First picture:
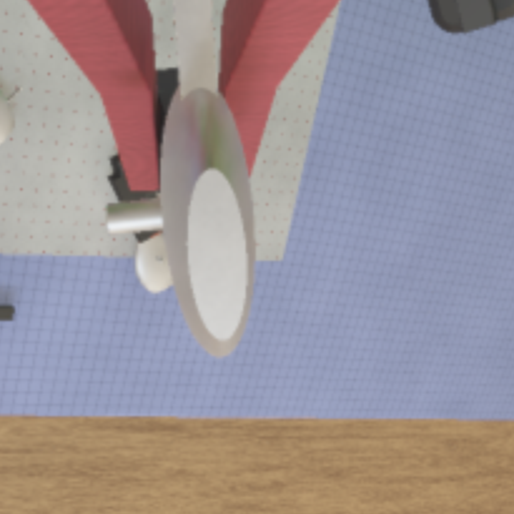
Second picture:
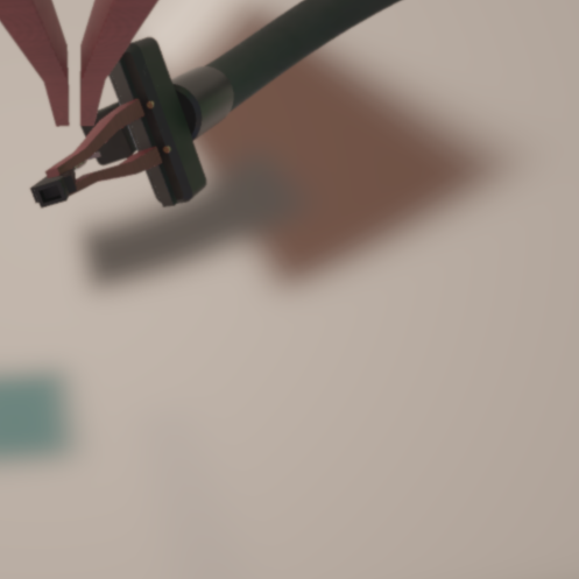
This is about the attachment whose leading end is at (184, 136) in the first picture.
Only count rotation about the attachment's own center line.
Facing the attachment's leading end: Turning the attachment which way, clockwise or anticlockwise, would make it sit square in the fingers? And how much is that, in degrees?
4° anticlockwise
